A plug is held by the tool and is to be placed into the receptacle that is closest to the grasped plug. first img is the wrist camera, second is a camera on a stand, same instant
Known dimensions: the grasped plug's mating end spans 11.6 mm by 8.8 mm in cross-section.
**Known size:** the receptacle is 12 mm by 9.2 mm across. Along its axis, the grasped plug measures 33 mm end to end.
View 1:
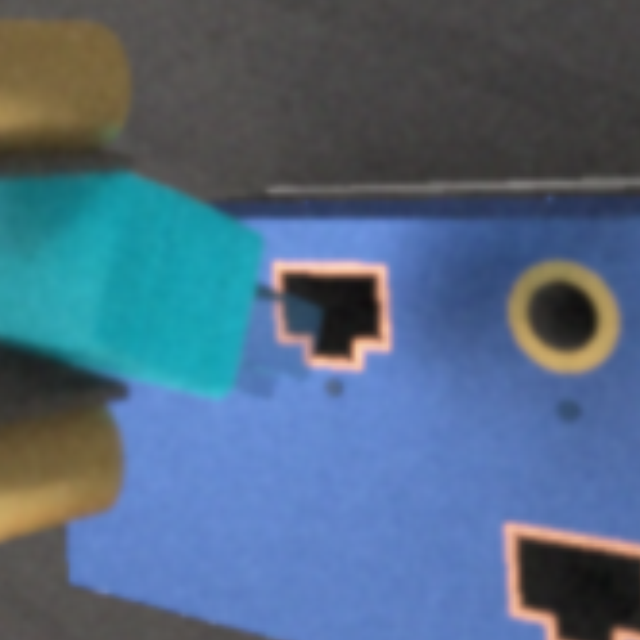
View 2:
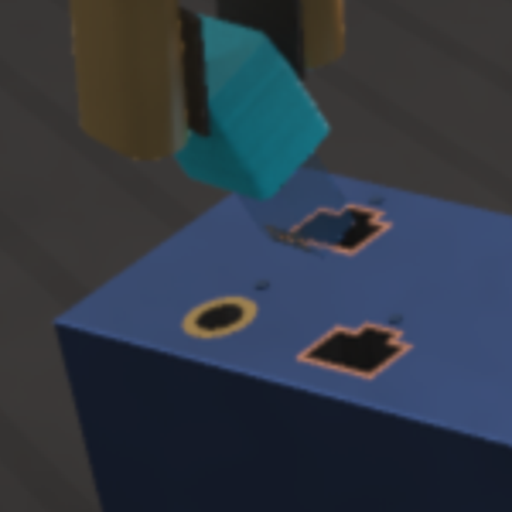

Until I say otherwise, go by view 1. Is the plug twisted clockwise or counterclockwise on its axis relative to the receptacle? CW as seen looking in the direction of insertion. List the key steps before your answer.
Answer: Across its leading end, its midline runs from x=251, y=383 to x=271, y=289
Matched to the receptacle, that would run from x=255, y=384 to x=267, y=288
So it's rolled about 6° clockwise
So: Clockwise
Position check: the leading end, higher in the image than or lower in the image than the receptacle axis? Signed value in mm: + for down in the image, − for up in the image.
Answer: 1.4
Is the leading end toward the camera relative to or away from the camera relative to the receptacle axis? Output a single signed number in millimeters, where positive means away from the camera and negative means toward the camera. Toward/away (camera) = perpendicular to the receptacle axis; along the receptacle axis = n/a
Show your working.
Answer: View 1: leading end at x=261, y=335, receptacle at x=329, y=305
View 2: leading end at x=311, y=231, receptacle at x=353, y=352
Let g be the gap along the axis, d the offset away from view 1's camera, and s the offset downward in view 1
s ≈ 1.4 mm
In view 1 it looks 6.7 mm out along the axis: 0.54 g + 0.84 d - 0.01 s = 6.7
In view 2 it looks 16.8 mm out along the axis: 0.87 g - 0.28 d + 0.41 s = 16.8
Solving: g = 17.6 mm, d = -3.3 mm
So: -3.3
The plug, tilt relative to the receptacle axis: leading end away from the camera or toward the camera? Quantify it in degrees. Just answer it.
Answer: 8° away
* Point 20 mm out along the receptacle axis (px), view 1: x=215, y=331
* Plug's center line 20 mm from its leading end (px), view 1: x=133, y=287
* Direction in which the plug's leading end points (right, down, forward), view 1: [0.61, 0.34, 0.72]
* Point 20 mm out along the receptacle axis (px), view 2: x=324, y=222
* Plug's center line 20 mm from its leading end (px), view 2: x=242, y=128
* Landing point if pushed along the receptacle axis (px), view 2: x=337, y=345
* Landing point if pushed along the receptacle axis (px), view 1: x=359, y=311
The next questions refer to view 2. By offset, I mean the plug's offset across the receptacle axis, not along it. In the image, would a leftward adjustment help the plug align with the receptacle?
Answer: No
